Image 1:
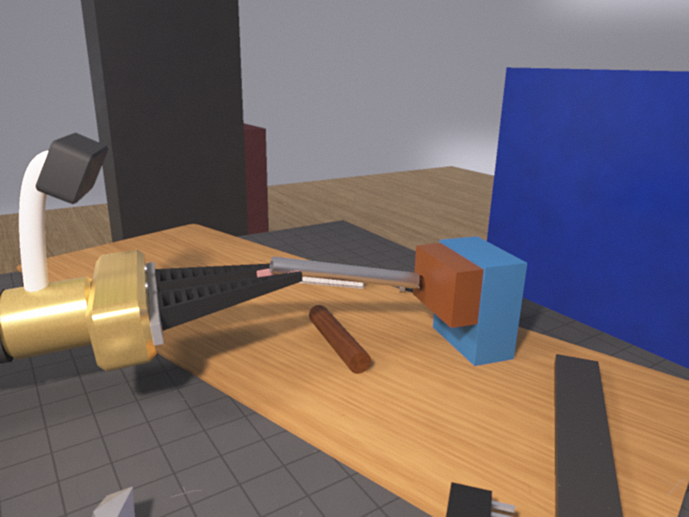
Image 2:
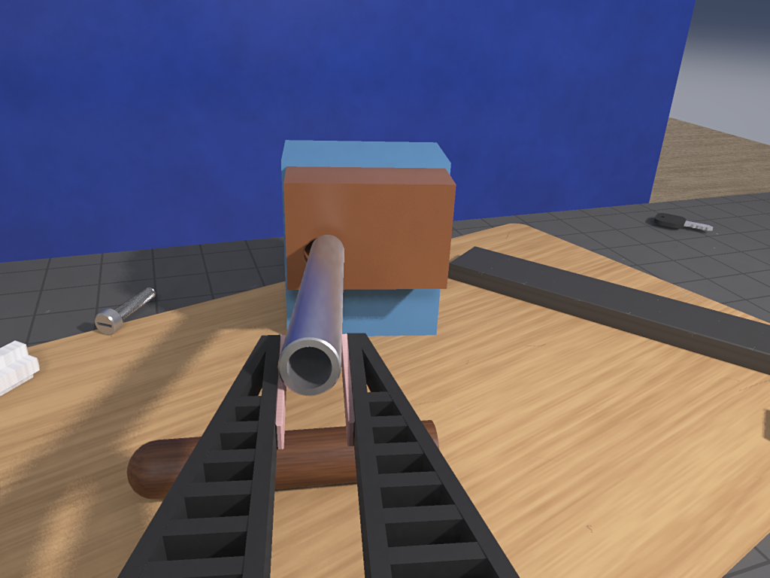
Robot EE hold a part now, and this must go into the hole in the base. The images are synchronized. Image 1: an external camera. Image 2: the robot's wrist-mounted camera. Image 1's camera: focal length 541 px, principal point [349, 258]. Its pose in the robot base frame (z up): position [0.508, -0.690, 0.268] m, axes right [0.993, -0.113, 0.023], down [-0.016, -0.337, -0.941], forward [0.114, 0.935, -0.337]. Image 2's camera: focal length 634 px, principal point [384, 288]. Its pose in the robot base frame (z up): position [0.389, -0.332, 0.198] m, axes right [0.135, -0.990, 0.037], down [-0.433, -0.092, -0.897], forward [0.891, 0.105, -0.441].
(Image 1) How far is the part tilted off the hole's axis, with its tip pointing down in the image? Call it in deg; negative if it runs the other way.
11

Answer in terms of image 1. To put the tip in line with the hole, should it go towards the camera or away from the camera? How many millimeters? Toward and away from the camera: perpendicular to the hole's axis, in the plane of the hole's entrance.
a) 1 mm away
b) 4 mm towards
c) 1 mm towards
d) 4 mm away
d

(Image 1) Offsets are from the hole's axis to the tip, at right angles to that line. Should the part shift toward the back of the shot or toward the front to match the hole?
Toward the back

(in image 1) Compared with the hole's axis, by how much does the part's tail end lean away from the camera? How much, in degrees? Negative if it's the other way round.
-3
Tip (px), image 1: [415, 280]
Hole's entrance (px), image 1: [421, 283]
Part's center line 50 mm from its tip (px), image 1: [360, 274]
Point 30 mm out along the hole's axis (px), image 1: [388, 287]
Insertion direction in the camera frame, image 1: [0.94, -0.09, 0.32]
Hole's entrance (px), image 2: [320, 254]
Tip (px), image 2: [327, 251]
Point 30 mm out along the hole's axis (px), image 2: [320, 287]
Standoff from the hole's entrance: 7 mm
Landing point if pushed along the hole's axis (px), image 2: [327, 244]
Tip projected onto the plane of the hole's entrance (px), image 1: [423, 279]
